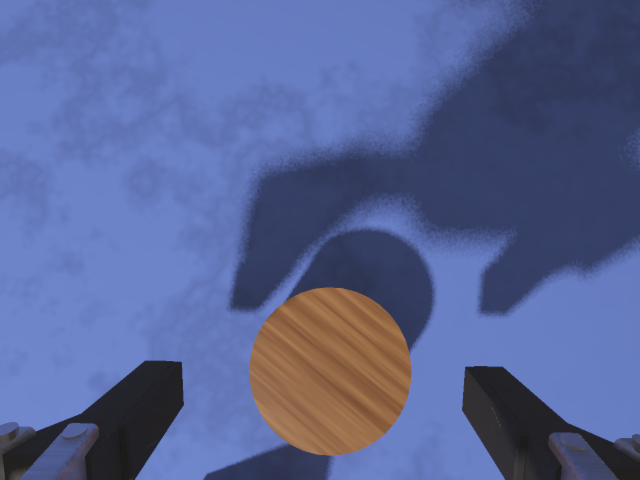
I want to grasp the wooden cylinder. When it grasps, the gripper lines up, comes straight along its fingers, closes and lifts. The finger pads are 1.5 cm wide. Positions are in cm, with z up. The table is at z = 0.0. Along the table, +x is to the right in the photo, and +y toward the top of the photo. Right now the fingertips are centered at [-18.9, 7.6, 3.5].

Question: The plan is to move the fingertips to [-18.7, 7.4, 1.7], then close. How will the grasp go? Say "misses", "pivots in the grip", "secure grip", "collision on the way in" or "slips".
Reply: secure grip

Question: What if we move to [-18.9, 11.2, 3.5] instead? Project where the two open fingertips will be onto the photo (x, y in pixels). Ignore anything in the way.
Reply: [188, 268] and [457, 271]

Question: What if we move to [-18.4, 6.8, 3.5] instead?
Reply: [200, 408] and [482, 413]

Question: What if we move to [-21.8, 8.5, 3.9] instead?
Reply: [88, 354] and [374, 358]
